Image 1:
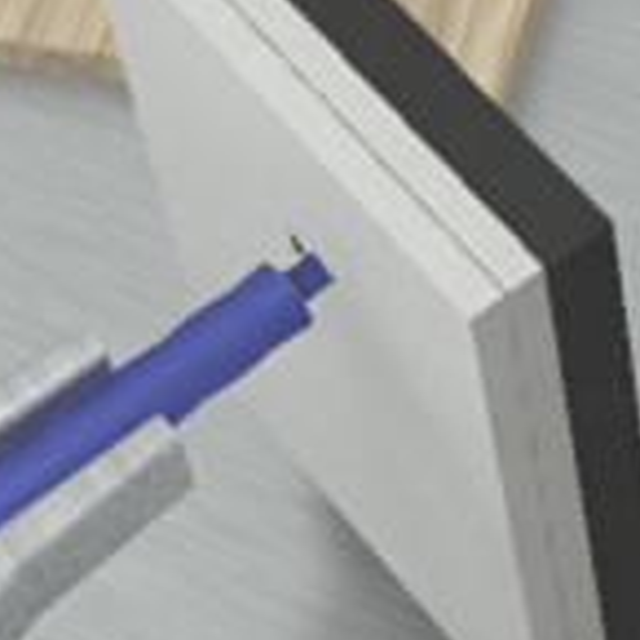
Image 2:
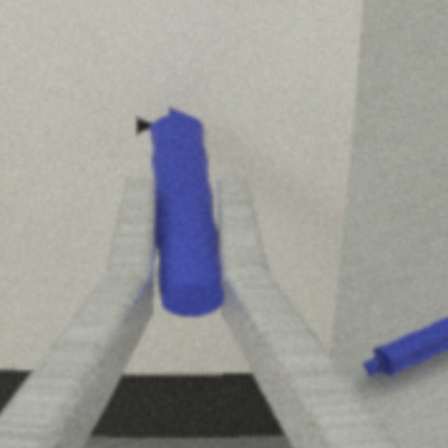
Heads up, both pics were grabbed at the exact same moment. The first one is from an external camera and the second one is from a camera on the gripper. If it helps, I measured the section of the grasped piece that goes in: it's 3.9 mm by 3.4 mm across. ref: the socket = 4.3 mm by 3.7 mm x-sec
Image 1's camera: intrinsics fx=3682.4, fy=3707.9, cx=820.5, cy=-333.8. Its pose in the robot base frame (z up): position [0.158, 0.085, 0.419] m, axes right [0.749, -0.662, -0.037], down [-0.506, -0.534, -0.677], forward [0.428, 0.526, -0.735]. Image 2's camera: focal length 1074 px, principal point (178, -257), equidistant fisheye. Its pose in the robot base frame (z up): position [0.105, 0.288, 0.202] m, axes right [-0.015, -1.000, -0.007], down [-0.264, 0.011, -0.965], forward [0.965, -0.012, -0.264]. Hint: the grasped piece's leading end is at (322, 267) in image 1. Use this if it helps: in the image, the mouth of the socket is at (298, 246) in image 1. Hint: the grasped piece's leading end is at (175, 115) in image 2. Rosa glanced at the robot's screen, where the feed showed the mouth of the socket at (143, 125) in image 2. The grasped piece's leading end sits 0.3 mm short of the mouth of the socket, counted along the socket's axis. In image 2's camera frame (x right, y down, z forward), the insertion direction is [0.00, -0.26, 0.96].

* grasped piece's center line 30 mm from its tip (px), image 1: (85, 443)
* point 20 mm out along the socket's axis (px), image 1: (138, 356)
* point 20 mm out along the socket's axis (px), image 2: (138, 201)
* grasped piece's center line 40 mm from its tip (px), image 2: (190, 275)
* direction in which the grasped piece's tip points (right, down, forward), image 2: [-0.05, -0.23, 0.97]
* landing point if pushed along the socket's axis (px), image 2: (175, 114)
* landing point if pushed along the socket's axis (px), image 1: (324, 266)
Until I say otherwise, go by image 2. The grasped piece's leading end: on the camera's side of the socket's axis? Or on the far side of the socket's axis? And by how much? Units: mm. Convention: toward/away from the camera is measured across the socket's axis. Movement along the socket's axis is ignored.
camera's side, 2.5 mm
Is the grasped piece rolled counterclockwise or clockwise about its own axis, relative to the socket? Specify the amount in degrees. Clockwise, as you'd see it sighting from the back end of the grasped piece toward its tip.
Can't tell exactly from this view: somewhere between 23° clockwise and 9° counterclockwise. A closer look or another angle would help.
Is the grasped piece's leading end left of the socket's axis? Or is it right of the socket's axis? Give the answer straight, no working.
right
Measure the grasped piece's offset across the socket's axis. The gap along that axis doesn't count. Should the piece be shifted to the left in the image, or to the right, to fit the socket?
It should be shifted to the left.
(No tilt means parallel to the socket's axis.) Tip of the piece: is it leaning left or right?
Left.
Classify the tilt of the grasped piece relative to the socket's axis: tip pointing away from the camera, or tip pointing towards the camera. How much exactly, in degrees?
away, 2°
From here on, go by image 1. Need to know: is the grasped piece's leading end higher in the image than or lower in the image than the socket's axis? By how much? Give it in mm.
lower, 3.3 mm
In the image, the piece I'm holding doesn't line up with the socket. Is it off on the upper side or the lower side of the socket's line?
lower
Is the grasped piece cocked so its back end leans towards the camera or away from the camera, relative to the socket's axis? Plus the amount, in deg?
towards, 3°
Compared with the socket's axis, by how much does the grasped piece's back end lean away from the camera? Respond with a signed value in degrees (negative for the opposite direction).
-3
